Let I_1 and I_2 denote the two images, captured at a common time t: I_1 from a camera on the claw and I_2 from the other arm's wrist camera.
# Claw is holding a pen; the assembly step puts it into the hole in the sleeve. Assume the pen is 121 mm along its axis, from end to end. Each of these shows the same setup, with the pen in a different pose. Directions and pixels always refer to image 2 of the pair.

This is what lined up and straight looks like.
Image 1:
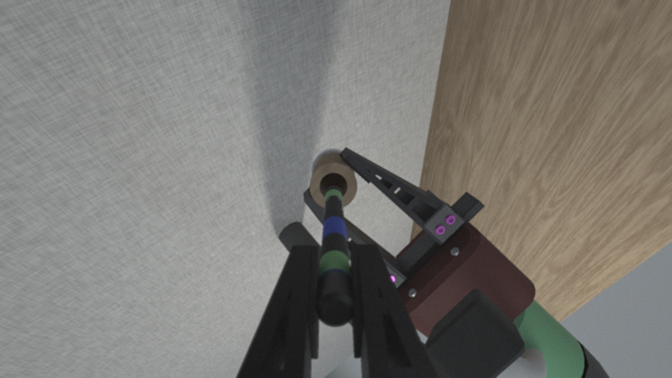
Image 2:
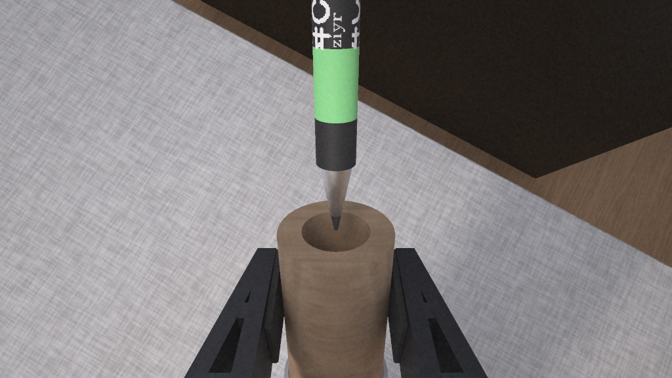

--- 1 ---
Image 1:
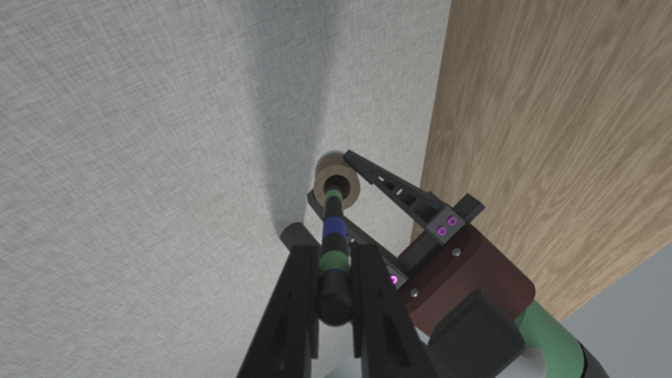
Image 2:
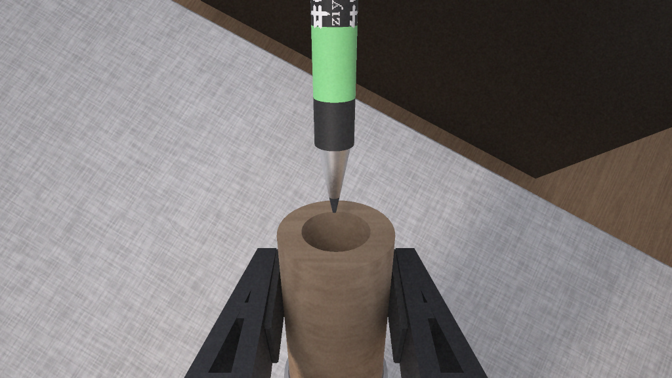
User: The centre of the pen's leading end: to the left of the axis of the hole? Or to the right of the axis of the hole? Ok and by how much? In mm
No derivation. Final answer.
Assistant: 0.3 mm left
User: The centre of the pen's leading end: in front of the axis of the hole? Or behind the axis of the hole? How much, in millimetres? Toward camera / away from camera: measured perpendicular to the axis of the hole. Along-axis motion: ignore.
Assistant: 2.3 mm behind
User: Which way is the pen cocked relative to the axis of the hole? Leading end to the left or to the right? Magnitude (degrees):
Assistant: 0°
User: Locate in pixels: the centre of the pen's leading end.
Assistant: (334, 212)

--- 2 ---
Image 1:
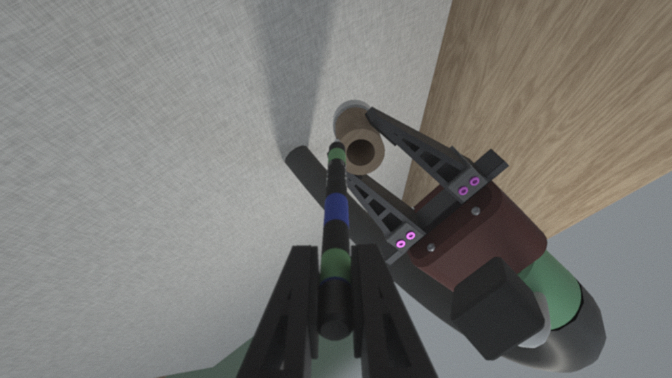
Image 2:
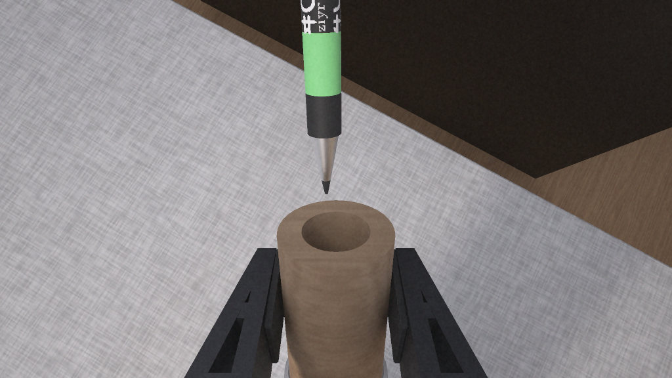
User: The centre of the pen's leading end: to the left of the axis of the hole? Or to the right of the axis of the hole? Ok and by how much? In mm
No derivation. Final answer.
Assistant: 2.1 mm left
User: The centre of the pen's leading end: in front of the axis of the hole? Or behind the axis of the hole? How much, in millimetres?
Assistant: 14.0 mm behind
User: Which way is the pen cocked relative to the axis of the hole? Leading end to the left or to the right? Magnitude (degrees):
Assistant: 1° right
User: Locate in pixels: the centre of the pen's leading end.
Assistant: (326, 193)

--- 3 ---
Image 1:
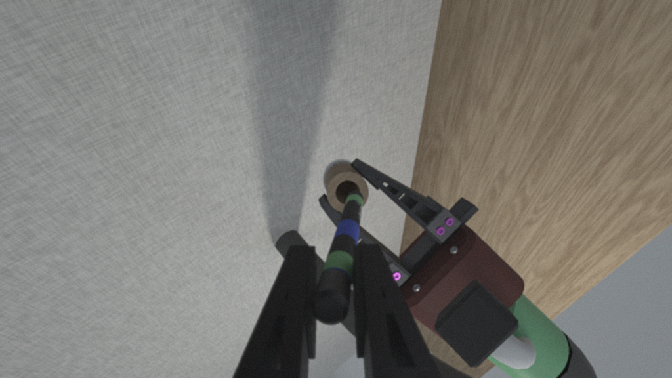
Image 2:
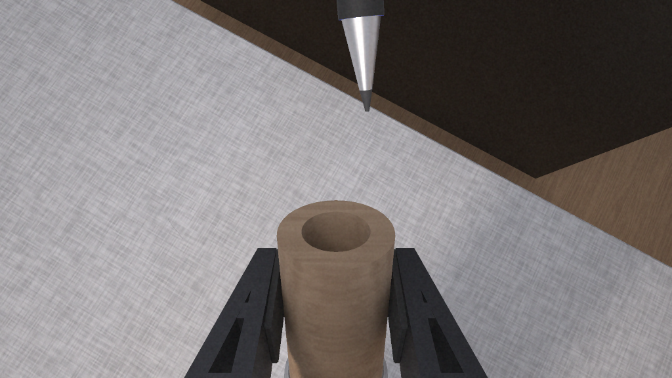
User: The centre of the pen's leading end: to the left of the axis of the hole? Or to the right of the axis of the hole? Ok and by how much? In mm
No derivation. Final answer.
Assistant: 5.6 mm right
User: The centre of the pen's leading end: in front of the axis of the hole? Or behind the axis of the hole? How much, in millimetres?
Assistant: 1.8 mm behind
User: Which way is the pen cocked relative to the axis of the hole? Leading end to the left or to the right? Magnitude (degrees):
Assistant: 6° right
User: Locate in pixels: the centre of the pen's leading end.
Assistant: (367, 111)

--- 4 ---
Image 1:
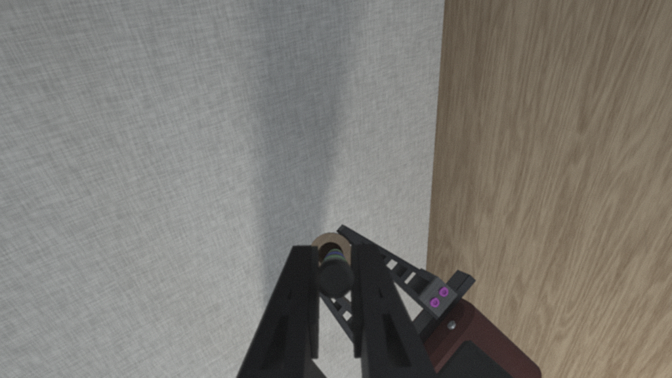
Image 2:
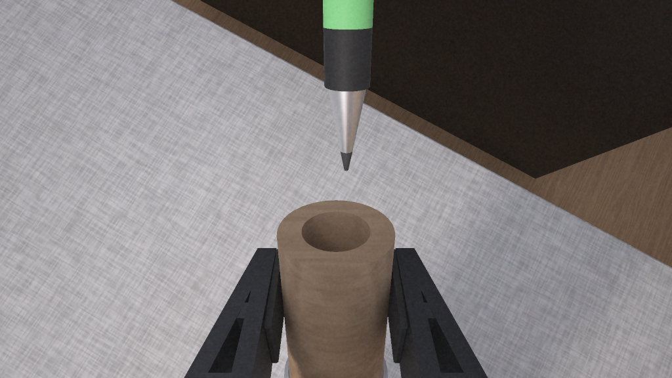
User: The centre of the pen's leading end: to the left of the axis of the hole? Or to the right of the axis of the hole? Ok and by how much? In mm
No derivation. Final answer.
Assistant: 1.9 mm right
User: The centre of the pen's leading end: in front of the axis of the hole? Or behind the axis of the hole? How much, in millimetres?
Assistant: 1.8 mm in front
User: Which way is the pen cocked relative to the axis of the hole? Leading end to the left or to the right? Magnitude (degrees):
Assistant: 0°
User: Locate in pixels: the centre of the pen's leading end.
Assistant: (346, 169)

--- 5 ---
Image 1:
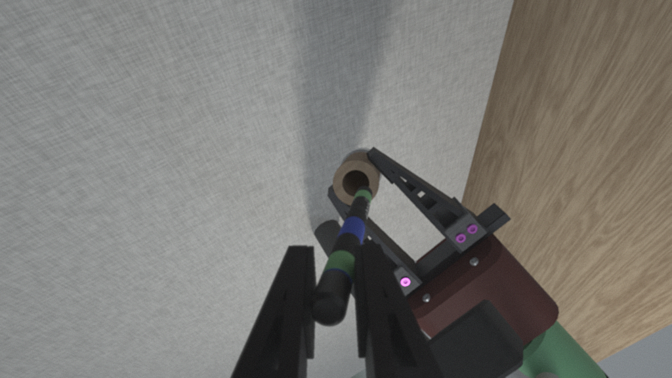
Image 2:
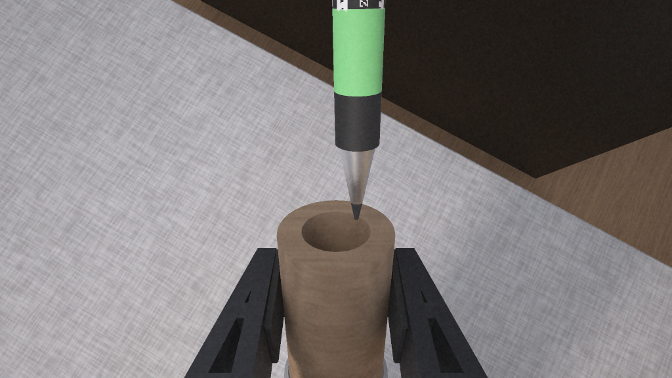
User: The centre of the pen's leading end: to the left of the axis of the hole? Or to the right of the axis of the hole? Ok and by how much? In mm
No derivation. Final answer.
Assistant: 4.0 mm right
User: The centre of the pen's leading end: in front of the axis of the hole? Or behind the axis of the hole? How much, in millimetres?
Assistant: 4.5 mm in front
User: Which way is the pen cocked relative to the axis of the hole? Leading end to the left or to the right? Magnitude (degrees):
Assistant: 1° right
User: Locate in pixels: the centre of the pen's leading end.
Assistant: (356, 218)
